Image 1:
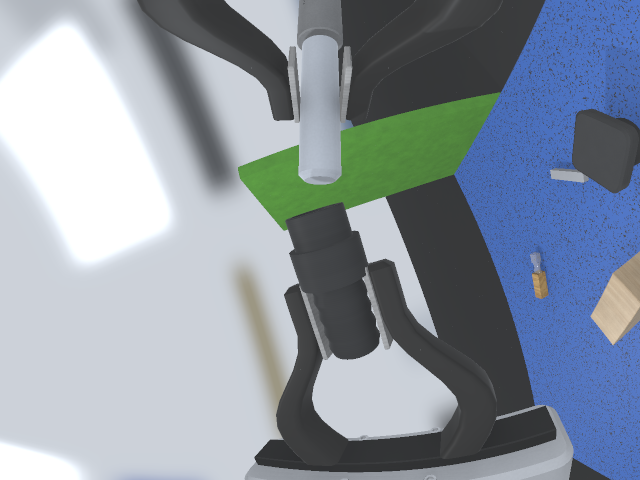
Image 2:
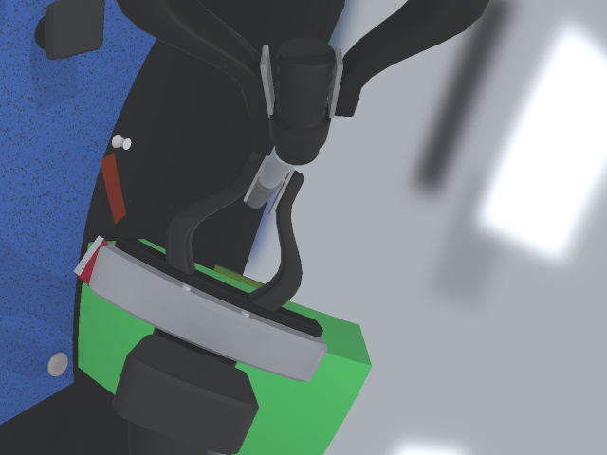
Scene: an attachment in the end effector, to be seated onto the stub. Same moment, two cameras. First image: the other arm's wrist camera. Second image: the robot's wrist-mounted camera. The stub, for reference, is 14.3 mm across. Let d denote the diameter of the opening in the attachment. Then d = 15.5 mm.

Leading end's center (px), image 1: [313, 210]
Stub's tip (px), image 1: [319, 180]
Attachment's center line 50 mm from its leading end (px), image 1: [356, 345]
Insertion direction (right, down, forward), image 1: [0.00, -1.00, 0.08]
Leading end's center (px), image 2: [297, 147]
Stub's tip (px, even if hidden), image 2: [289, 150]
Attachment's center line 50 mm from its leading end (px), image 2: [307, 51]
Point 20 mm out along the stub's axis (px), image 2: [300, 134]
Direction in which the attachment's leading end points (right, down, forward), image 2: [-0.08, 0.38, 0.92]
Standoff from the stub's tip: 10.6 mm
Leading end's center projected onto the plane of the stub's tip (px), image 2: [291, 155]
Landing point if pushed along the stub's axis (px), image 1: [314, 179]
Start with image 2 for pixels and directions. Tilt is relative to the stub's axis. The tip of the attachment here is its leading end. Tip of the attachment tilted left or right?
Right
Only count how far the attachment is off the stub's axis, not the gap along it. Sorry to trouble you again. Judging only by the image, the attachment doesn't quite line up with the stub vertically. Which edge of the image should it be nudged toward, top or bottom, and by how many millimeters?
Top, 2.5 mm
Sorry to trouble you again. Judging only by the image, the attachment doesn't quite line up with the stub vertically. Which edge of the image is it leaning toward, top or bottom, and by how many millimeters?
Bottom, 2.5 mm
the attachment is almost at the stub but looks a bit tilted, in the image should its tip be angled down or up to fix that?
its tip should be angled up.
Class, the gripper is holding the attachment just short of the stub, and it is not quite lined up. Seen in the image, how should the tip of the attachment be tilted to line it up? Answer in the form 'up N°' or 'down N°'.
up 18°
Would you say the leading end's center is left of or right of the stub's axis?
Right
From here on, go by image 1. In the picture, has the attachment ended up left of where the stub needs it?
Yes
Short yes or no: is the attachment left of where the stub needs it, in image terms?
Yes
